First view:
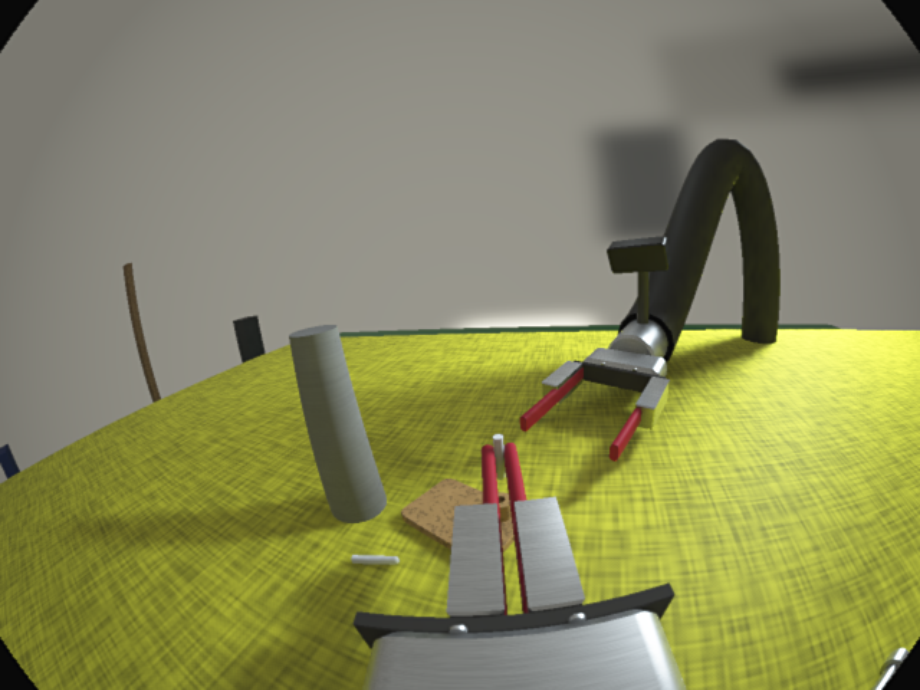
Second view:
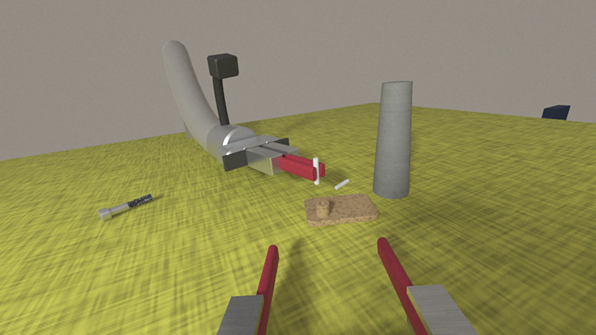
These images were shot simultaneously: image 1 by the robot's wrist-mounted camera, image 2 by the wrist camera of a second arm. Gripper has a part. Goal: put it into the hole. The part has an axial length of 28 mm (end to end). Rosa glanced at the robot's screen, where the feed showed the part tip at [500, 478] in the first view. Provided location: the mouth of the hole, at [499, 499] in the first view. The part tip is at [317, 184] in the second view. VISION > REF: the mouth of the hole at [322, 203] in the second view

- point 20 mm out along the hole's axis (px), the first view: [498, 474]
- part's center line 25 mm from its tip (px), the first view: [498, 442]
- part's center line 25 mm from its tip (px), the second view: [315, 161]
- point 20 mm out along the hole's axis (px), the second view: [321, 185]
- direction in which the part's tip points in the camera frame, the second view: [0.07, 0.93, 0.36]
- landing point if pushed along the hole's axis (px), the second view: [318, 202]
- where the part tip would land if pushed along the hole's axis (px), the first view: [502, 504]

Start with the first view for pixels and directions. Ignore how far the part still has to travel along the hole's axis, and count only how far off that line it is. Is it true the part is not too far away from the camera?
Yes

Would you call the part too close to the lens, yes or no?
Yes
